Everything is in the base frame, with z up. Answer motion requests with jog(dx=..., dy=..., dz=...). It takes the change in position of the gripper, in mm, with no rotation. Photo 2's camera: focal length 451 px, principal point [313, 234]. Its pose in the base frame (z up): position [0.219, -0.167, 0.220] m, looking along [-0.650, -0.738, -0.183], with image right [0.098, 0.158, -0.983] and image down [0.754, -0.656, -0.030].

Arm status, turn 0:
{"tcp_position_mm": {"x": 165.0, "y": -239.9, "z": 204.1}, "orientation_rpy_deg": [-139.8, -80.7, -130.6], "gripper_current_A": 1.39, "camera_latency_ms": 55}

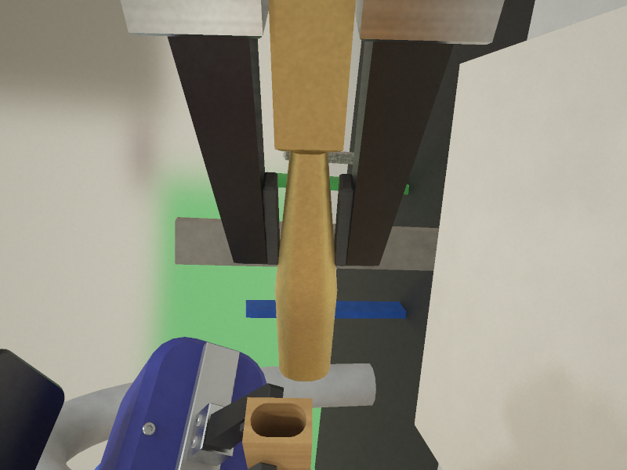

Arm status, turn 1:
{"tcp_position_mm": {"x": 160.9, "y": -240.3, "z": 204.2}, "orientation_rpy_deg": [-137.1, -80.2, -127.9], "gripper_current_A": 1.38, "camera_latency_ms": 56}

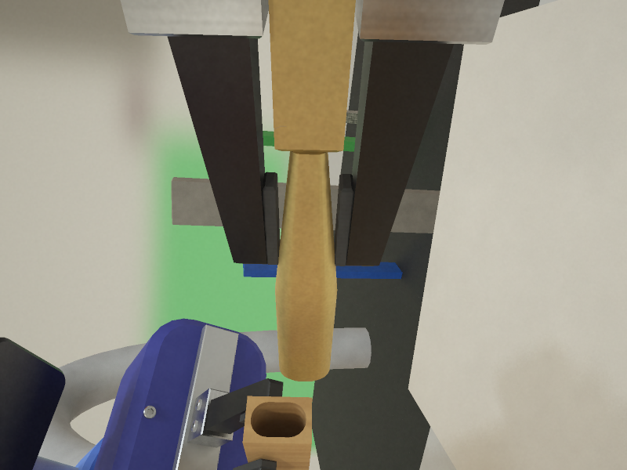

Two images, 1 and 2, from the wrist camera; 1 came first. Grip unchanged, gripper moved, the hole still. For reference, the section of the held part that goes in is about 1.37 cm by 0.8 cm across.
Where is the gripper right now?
{"x": 160.9, "y": -240.3, "z": 204.2}
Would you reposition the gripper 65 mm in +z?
jog(dx=0.0, dy=0.0, dz=65.0)
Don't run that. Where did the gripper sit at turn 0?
{"x": 165.0, "y": -239.9, "z": 204.1}
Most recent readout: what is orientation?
[-137.1, -80.2, -127.9]
